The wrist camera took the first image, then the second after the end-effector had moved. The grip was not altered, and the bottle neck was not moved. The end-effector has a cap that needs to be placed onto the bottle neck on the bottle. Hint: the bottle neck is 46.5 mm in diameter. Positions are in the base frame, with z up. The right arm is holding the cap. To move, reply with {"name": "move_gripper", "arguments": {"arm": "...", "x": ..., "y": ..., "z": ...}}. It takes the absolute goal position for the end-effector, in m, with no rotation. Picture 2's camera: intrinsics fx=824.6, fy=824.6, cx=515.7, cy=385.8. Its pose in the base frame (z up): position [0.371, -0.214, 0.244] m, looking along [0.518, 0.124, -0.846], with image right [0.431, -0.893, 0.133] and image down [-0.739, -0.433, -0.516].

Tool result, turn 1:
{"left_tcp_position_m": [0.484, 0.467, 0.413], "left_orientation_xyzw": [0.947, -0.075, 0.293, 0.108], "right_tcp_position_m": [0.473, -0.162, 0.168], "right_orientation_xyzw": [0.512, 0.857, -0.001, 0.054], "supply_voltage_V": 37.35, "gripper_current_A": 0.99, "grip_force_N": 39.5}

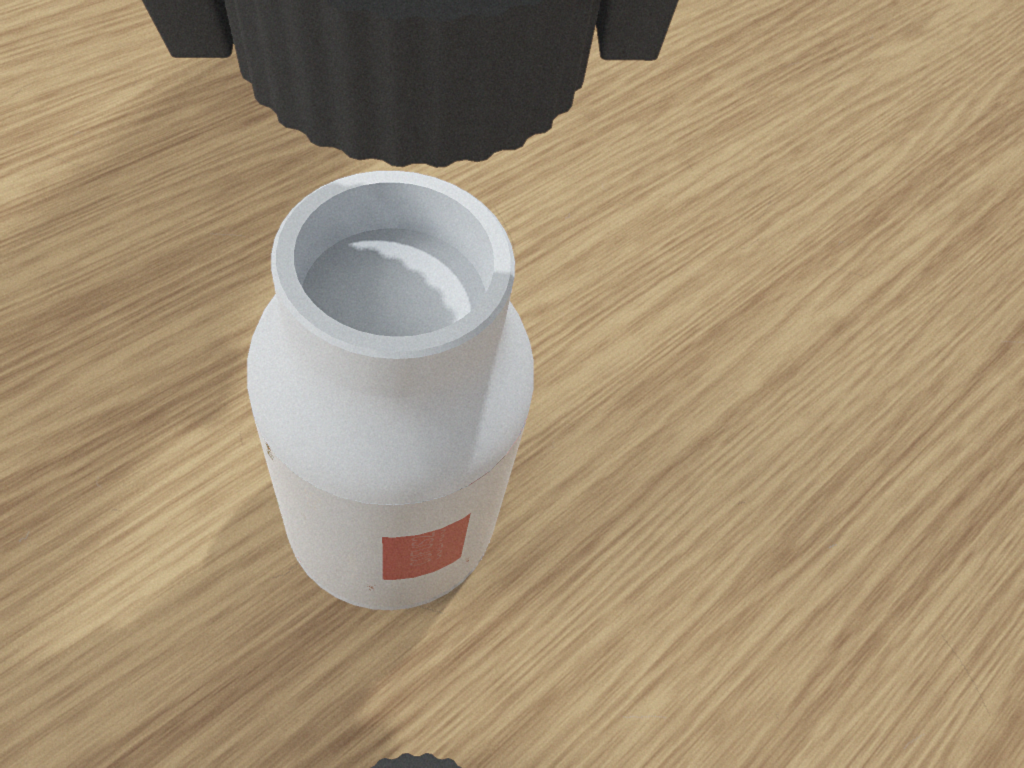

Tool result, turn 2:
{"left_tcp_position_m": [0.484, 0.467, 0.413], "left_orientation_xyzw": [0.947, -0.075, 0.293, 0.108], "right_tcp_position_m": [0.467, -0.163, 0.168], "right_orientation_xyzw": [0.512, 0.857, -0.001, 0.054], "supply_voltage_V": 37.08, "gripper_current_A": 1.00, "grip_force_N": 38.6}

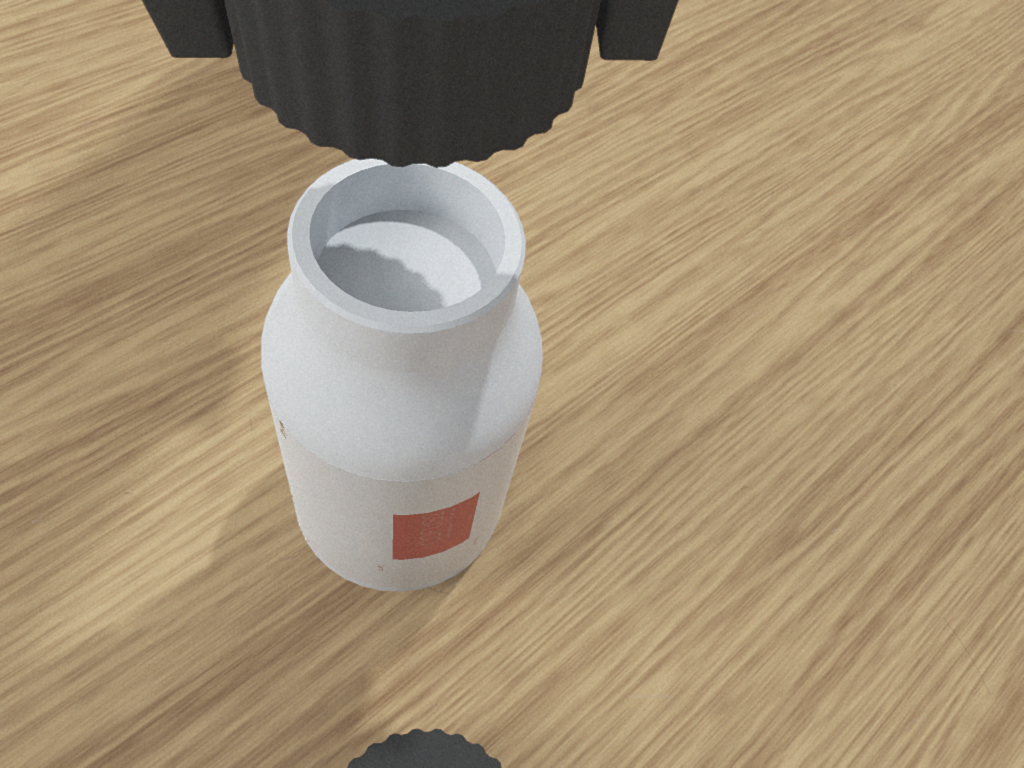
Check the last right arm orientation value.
[0.512, 0.857, -0.001, 0.054]
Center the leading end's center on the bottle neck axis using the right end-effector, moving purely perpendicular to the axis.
{"name": "move_gripper", "arguments": {"arm": "right", "x": 0.468, "y": -0.162, "z": 0.168}}
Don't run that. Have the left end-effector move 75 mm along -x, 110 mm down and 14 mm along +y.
{"name": "move_gripper", "arguments": {"arm": "left", "x": 0.409, "y": 0.481, "z": 0.303}}
